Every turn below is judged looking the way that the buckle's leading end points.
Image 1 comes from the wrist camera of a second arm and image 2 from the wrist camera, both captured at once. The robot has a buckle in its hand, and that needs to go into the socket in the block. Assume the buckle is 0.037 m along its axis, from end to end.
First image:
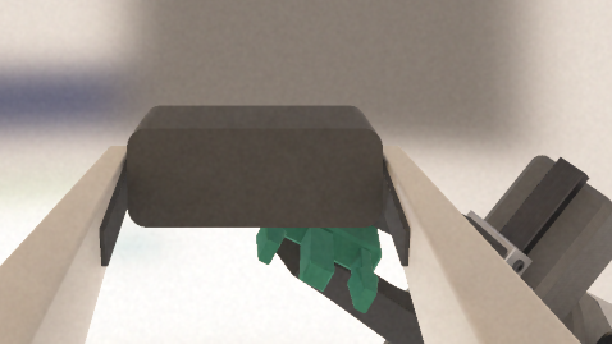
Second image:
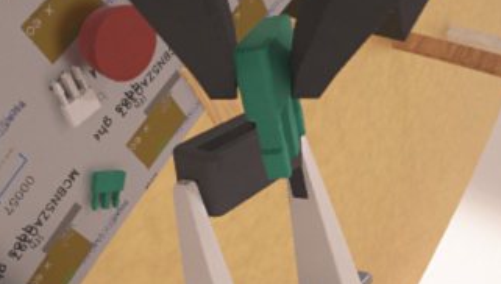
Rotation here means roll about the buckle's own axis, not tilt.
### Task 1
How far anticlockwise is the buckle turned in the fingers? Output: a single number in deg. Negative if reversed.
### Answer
-13
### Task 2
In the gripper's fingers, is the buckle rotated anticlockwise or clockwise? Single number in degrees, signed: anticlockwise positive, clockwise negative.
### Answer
-13
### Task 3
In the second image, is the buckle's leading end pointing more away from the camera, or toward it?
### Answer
Away
